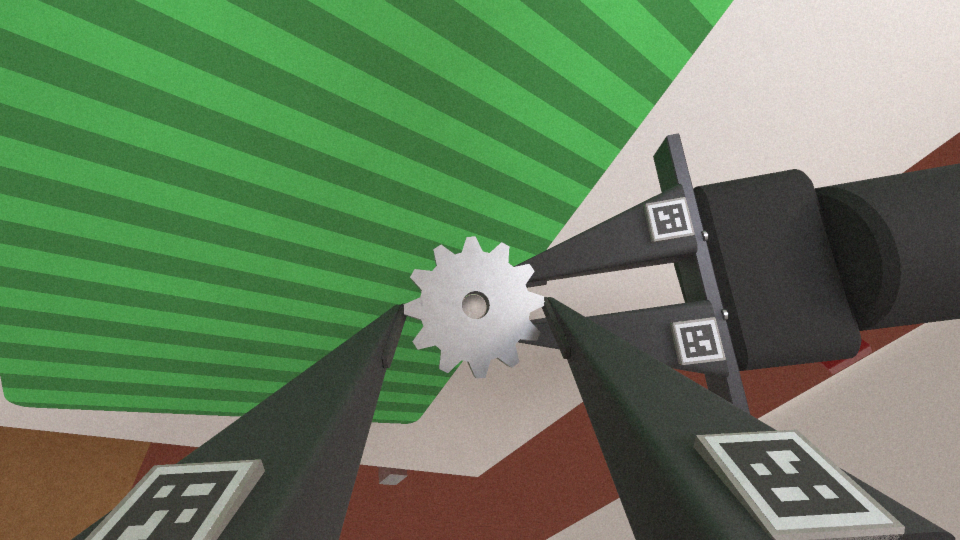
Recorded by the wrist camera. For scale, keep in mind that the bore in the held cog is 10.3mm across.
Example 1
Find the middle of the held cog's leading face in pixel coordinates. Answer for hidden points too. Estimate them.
(473, 307)
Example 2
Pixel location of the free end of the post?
(473, 306)
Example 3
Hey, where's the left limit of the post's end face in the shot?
(461, 306)
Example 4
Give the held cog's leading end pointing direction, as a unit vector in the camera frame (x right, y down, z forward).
[-0.12, 0.19, 0.97]
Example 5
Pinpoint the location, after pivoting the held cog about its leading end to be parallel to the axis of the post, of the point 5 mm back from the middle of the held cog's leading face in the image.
(473, 306)
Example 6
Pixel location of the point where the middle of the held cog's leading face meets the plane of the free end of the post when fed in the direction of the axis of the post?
(473, 308)
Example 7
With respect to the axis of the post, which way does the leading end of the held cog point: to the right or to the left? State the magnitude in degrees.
6 degrees left
